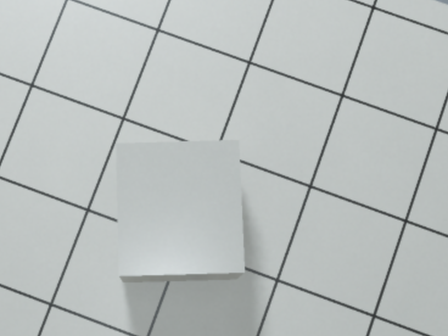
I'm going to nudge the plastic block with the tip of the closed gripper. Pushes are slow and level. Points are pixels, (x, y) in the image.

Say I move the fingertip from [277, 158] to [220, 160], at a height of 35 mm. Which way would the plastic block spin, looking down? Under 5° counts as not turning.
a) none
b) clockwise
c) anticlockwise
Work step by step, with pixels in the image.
In the image, it goes mostly left.
The center of mass is at [178, 214].
The push's line passes above the center of mass.
Pushing left, above the center of mass, turns it counterclockwise.
Answer: c
